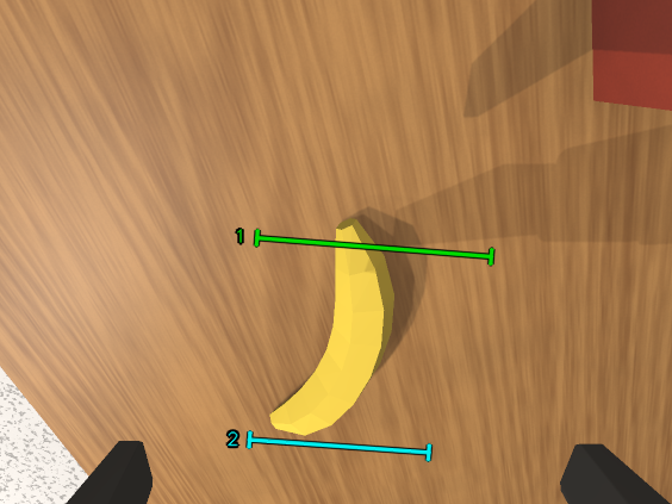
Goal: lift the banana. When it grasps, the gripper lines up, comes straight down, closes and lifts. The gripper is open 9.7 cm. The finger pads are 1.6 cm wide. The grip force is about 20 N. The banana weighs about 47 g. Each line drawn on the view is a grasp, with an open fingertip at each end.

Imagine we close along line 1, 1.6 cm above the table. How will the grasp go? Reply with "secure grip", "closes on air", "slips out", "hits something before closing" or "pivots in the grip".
slips out
